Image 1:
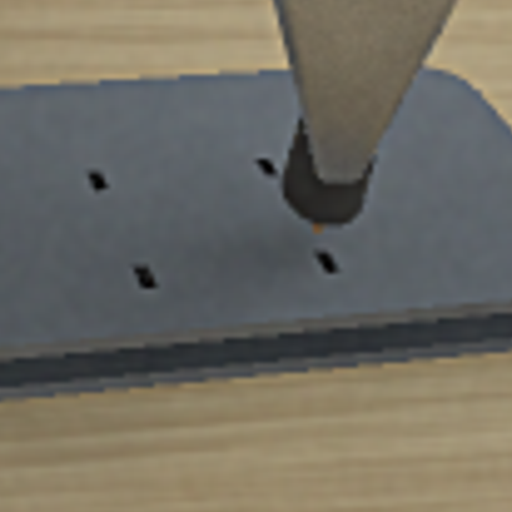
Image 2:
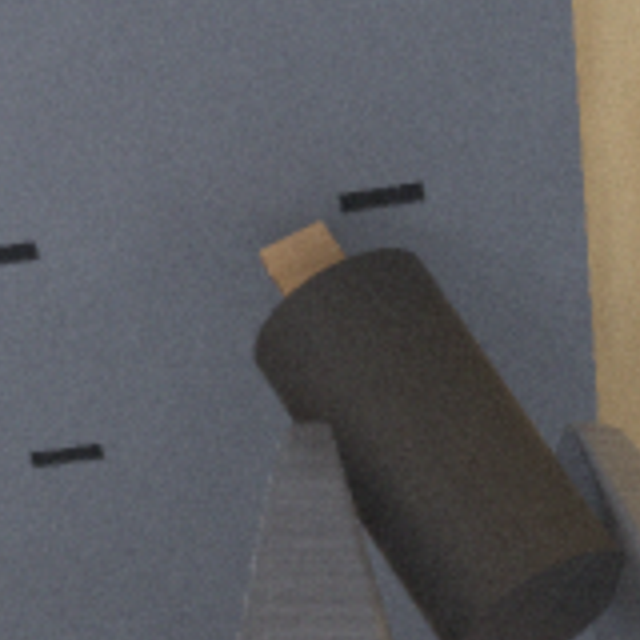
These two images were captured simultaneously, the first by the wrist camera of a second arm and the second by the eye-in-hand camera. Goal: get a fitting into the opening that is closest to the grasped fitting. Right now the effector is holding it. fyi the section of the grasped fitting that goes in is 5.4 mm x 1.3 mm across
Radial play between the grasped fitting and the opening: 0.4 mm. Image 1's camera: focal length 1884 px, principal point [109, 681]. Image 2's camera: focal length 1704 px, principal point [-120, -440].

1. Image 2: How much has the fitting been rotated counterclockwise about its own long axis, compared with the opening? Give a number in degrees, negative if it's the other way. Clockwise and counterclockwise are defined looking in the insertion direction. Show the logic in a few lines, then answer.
Across its leading end, its midline runs from [259, 256] to [321, 224]
Matched to the opening, that would run from [259, 256] to [321, 225]
So it's rolled about 1° counterclockwise
Final answer: 1

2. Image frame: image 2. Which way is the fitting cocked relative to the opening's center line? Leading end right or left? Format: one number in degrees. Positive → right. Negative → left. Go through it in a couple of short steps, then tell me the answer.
Leading end at [290, 240]
20 mm back along its center line: [446, 472]
If it were straight, that would be at [348, 498]
The difference has a component of 102.1 px right
At about 15.12 px/mm, that's 102.1 / 15.12 = 6.8 mm
Its rear end leans asin(6.8 / 20) = 20° that way, so its leading end points left
Final answer: -20

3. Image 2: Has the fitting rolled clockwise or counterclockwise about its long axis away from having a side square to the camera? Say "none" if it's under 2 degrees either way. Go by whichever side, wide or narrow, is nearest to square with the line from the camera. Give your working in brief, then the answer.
Across its leading end, its midline runs from [259, 256] to [321, 224]
Square to the camera, that would run from [261, 260] to [319, 220]
So it's rolled about 13° clockwise
Final answer: clockwise

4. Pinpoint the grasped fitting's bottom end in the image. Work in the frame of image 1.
[314, 221]

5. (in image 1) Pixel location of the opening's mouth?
[326, 261]

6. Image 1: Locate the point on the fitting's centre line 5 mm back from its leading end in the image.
[320, 199]

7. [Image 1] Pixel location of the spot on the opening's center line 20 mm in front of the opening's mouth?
[343, 139]

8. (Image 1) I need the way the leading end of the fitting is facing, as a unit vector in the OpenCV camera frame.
[-0.09, 0.47, 0.88]

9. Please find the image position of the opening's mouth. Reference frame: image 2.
[382, 197]

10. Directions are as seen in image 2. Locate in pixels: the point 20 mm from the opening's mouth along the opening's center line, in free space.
[452, 446]

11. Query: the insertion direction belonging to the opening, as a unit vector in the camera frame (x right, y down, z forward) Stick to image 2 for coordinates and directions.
[0.01, -0.53, 0.85]

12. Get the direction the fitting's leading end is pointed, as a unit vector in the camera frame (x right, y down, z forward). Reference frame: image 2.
[-0.33, -0.45, 0.83]

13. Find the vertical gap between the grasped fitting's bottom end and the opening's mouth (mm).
2.6 mm

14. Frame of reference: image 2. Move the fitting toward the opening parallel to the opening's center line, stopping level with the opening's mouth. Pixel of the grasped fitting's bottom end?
[284, 211]

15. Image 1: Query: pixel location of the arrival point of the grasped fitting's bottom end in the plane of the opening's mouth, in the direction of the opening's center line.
[312, 236]

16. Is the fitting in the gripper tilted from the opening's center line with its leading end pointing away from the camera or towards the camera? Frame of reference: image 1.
away

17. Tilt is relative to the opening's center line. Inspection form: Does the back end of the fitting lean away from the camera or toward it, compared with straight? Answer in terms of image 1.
The back end leans 19° toward the camera.
